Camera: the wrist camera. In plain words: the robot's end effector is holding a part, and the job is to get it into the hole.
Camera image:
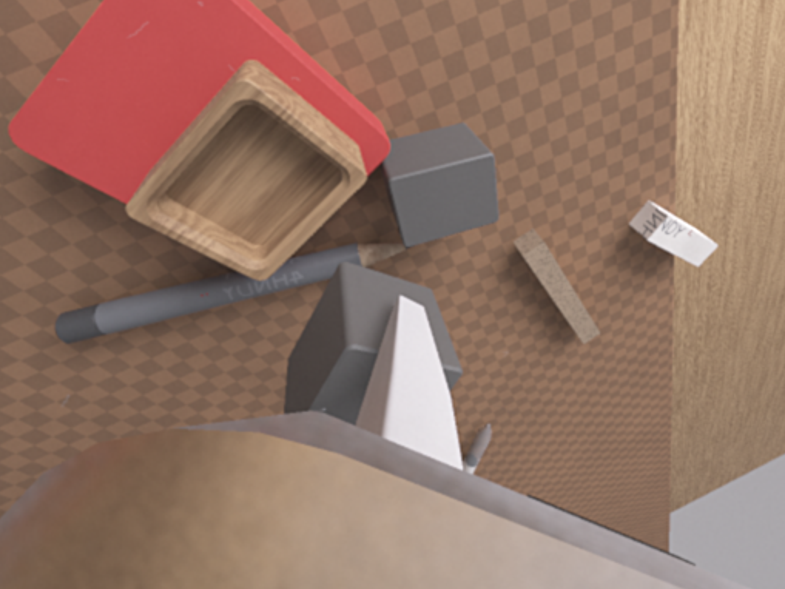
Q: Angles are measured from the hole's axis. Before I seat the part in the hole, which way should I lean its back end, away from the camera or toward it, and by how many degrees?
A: Away from the camera, by 4 degrees.
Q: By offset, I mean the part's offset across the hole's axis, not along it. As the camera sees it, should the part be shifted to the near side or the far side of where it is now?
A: the near side
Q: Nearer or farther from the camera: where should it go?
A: nearer
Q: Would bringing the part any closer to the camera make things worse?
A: No
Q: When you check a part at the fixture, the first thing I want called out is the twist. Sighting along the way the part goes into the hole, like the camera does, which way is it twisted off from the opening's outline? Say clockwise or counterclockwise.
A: counterclockwise
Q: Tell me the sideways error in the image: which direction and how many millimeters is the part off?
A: Right, 28.4 mm
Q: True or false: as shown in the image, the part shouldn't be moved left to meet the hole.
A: False
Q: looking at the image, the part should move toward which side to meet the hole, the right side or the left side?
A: the left side
